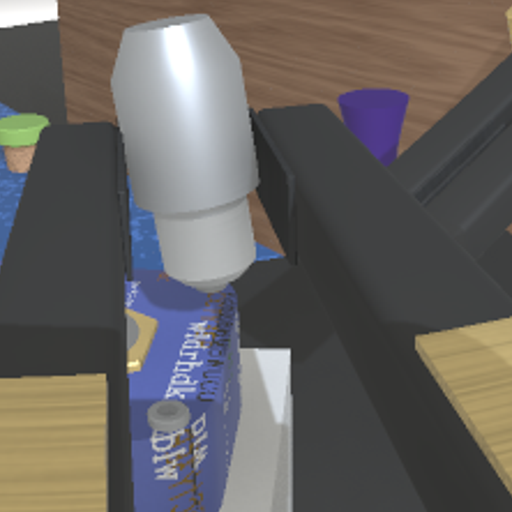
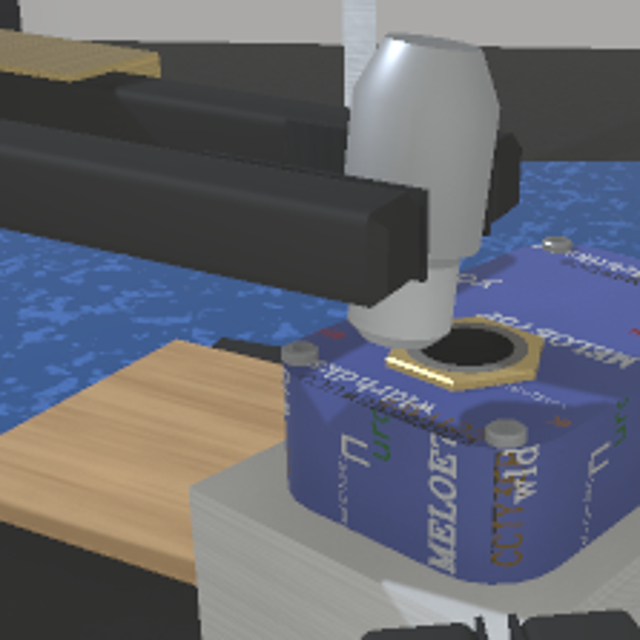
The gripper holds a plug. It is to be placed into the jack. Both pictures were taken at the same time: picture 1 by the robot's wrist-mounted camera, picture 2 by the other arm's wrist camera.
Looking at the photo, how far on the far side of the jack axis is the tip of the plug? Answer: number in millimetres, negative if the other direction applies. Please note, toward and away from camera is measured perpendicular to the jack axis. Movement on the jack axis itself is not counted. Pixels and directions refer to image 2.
-19
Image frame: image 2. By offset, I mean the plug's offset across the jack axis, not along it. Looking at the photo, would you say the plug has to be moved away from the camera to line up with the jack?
Yes
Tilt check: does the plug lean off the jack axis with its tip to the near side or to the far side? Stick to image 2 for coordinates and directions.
near side
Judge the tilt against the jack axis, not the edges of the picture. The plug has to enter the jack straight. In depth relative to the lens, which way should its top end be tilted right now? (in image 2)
Toward the lens
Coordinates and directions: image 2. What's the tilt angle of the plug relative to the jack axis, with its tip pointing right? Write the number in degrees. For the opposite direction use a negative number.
-7
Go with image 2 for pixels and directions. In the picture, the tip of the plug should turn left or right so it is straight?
right
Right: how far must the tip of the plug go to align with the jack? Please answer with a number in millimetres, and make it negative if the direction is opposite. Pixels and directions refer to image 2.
10
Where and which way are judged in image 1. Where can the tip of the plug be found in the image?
(212, 273)
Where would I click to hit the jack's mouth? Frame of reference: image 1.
(78, 334)
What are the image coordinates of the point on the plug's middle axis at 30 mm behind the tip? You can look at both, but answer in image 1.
(178, 86)
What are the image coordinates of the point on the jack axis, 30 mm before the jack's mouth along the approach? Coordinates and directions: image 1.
(57, 160)
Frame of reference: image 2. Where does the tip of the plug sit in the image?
(397, 336)
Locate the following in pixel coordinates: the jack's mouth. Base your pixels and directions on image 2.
(466, 346)
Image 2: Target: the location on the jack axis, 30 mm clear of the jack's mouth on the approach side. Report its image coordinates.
(471, 156)
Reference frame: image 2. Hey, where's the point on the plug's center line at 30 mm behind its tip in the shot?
(424, 118)
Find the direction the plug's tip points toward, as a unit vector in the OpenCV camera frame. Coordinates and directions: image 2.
[-0.15, 0.92, 0.37]
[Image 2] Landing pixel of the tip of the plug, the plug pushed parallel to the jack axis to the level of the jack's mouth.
(397, 400)
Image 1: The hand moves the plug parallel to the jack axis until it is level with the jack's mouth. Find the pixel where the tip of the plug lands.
(215, 326)
